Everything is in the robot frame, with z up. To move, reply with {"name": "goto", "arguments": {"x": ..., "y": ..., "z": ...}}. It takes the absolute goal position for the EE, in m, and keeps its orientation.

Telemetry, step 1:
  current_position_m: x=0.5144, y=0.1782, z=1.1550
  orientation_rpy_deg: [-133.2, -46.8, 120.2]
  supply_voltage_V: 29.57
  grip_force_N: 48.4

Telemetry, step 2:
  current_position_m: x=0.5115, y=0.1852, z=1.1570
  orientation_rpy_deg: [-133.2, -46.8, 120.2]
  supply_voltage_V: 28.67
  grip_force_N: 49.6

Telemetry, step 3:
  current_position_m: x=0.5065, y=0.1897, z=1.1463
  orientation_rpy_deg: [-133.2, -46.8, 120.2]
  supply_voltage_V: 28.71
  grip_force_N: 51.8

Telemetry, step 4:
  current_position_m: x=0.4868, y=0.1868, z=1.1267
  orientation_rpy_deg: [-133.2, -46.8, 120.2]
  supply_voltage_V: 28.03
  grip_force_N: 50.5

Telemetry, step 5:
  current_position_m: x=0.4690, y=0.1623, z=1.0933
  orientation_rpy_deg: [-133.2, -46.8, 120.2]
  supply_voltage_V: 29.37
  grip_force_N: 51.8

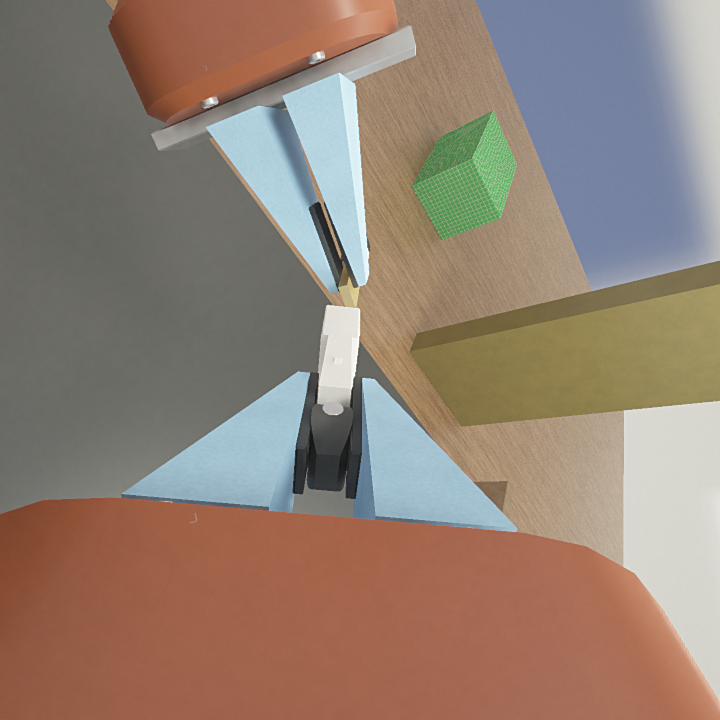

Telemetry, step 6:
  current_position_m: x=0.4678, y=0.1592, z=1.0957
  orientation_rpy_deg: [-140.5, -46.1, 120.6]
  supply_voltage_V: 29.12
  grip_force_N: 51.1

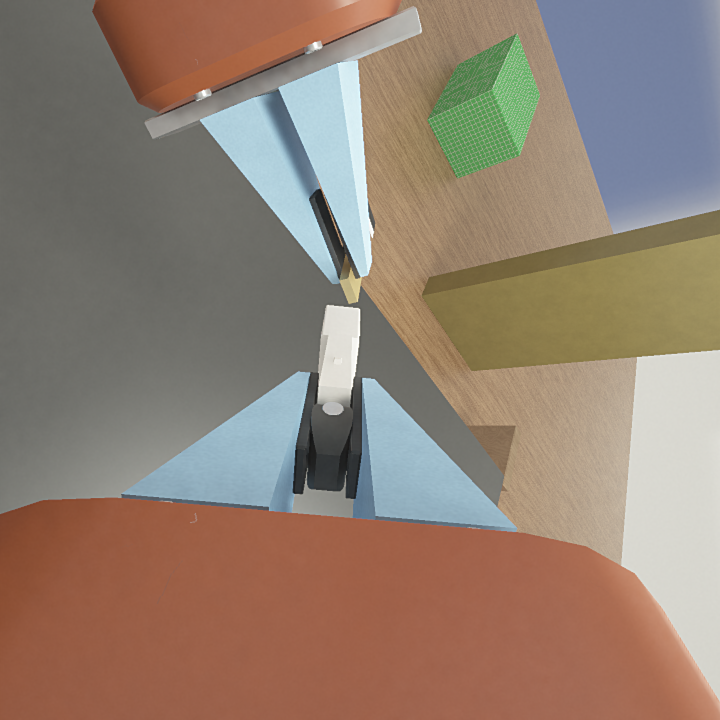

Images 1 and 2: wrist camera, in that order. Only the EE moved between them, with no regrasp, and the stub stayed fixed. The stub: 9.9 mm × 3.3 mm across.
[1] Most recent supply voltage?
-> 29.12 V

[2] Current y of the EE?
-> 0.1592 m
